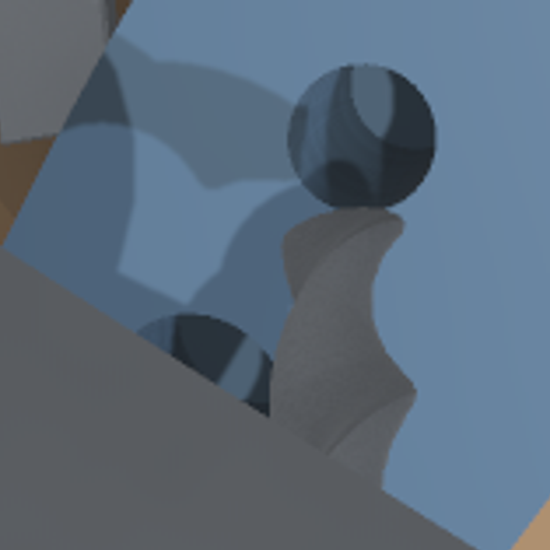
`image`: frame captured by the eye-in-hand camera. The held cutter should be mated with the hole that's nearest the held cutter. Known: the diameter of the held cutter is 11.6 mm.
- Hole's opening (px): [361, 139]
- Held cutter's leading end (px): [343, 234]
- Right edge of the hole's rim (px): [435, 126]
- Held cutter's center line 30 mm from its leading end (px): [343, 412]
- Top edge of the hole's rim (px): [348, 65]
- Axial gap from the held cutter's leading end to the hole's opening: 12 mm
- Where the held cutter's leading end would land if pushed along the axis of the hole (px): [374, 196]

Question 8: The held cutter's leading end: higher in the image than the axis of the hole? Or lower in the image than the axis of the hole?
Lower

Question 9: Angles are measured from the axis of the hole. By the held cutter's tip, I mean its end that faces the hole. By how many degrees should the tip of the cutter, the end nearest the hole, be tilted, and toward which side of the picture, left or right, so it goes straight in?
12.6° to the right

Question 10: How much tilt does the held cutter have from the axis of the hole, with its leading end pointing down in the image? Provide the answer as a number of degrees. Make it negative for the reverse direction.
-11.0
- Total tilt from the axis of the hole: 16.8 degrees
